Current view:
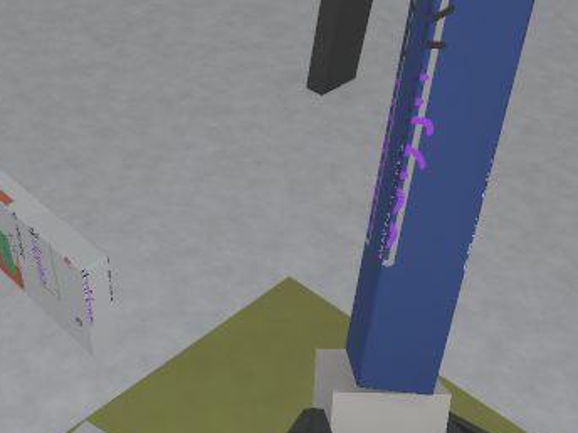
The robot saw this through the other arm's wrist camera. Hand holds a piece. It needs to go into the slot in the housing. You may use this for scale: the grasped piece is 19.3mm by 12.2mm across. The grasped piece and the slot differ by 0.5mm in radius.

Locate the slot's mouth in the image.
(376, 369)
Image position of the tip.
(385, 369)
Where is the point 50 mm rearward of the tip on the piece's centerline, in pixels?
(458, 40)
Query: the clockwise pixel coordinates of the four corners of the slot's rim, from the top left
(331, 352), (400, 353), (429, 388), (347, 386)
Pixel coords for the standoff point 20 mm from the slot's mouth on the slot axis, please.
(387, 256)
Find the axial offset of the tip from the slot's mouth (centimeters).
0.13 cm
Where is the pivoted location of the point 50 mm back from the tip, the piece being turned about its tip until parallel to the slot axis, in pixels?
(419, 42)
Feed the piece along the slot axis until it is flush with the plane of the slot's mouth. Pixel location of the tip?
(384, 376)
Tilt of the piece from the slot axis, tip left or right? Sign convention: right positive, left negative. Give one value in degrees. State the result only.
-6
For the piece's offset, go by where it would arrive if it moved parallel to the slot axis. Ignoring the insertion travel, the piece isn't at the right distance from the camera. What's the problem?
It's too close to the camera.
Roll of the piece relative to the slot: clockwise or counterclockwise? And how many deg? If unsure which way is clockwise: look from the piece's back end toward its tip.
clockwise, 2°
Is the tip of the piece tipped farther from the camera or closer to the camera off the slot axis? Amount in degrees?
farther, 3°
